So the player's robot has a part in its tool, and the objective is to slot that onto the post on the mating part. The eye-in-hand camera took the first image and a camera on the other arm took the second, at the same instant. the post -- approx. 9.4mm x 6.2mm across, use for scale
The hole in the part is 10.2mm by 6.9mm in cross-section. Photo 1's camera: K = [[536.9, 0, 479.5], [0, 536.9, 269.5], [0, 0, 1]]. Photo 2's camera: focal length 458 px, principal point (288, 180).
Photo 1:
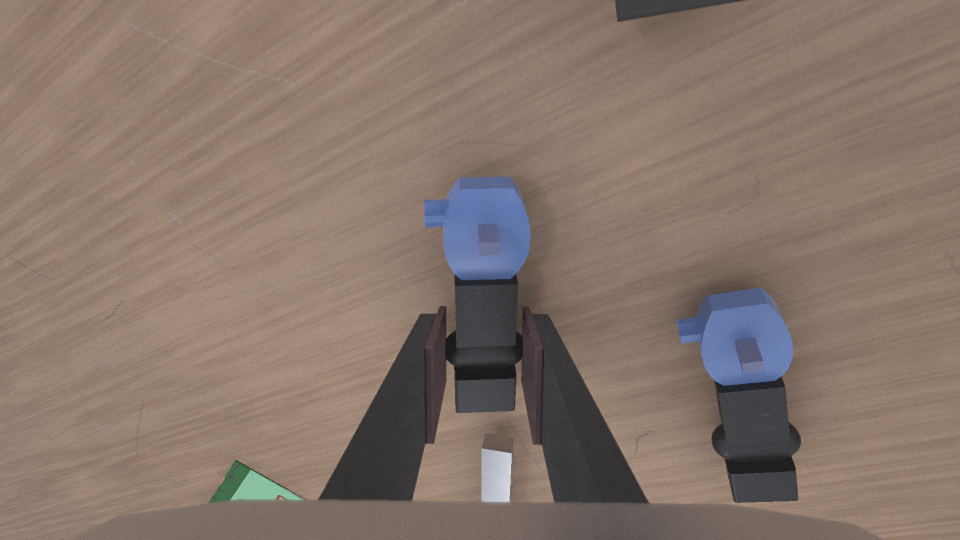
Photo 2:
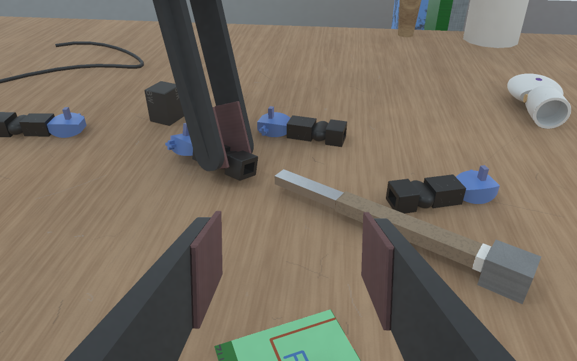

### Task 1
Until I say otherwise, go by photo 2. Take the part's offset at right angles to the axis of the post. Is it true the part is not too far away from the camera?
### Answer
Yes
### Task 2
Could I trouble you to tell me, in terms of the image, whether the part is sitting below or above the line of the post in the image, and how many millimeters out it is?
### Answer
Below, 2.2 mm
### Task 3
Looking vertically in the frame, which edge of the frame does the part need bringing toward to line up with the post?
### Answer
The top edge
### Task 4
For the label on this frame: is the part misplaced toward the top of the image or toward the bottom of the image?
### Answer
Bottom
